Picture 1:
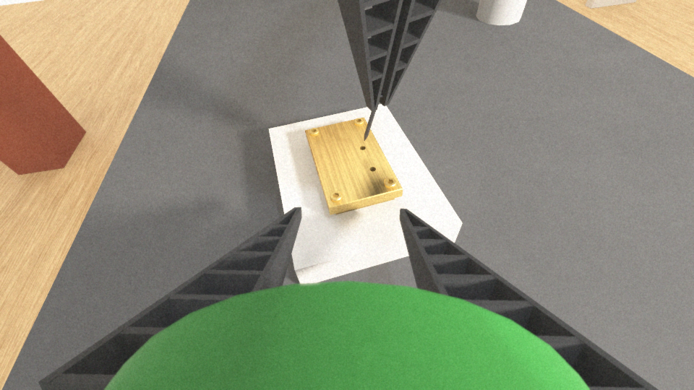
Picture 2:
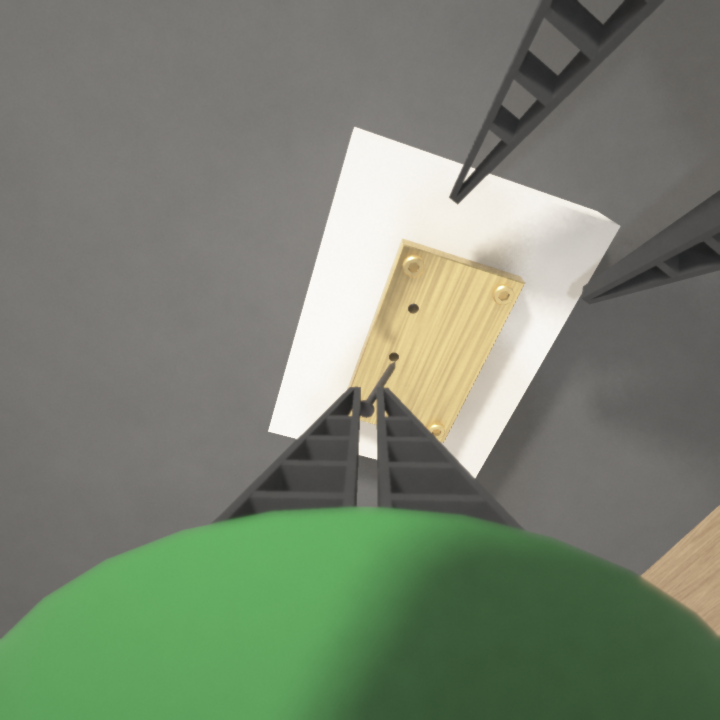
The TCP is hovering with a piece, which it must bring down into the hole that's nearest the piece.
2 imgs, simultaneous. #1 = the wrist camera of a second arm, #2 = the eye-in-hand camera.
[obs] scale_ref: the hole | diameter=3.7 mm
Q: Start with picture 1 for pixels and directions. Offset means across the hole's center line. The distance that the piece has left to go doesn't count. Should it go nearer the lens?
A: No
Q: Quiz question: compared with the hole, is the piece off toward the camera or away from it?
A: Toward it
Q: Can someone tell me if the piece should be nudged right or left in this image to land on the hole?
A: It should be nudged left.
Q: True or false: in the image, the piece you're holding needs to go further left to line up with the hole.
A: True
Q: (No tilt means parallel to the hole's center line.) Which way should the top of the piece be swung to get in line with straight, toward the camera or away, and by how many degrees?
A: Toward the camera, 9.6°
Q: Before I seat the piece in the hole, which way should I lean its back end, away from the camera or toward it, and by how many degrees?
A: Toward the camera, by 9.6 degrees.
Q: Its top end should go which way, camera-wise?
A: Toward the camera.
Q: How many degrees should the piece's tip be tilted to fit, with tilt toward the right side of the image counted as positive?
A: 16.2°
